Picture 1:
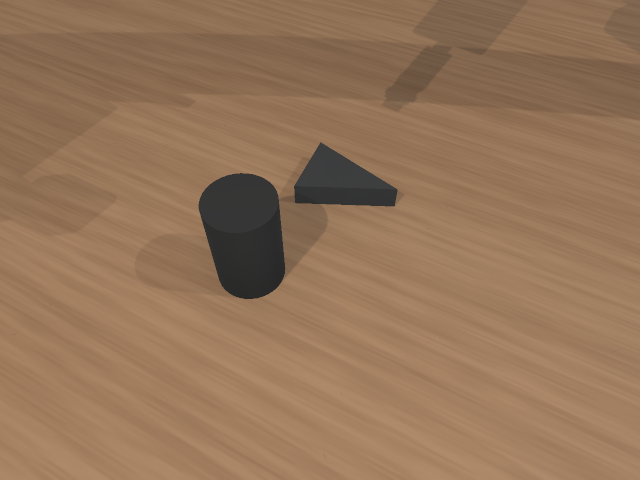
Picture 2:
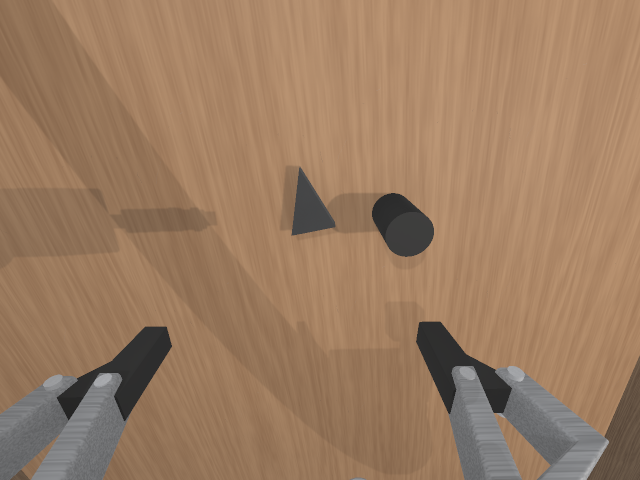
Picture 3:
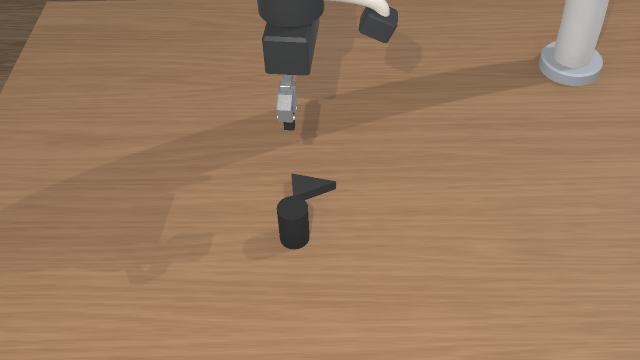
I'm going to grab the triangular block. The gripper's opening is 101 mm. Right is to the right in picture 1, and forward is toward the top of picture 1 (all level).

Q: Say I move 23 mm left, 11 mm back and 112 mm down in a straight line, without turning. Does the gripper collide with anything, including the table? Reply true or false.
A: true
